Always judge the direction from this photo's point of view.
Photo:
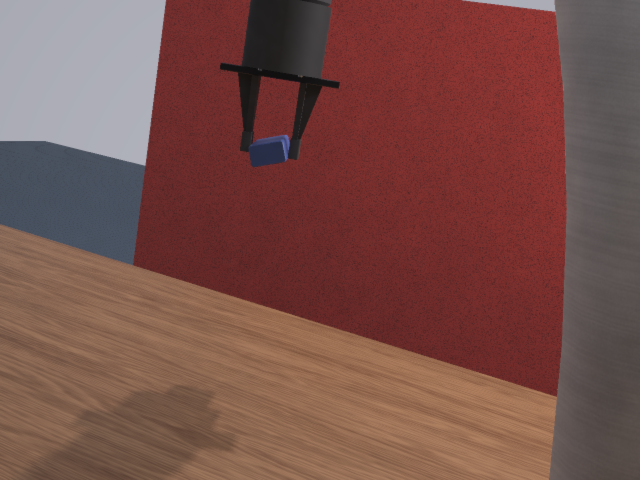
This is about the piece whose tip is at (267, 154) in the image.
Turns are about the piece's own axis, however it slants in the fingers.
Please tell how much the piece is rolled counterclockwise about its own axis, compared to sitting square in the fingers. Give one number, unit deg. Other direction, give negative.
19
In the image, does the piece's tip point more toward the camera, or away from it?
toward
